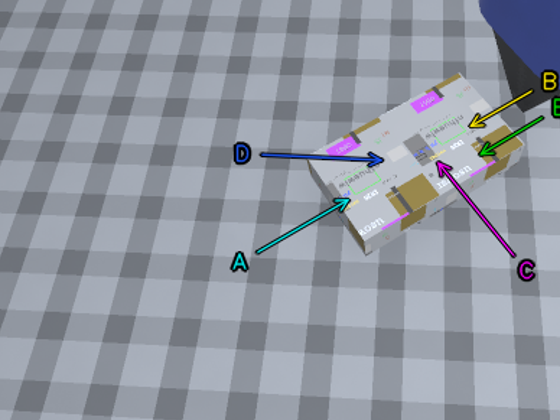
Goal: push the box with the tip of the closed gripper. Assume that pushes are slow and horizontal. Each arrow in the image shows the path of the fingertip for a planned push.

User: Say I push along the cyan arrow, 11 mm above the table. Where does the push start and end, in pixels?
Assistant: From (257, 252) to (348, 199)

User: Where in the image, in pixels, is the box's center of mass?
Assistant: (414, 160)

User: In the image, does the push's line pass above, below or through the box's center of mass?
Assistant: Through it

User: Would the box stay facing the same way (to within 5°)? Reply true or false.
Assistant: true
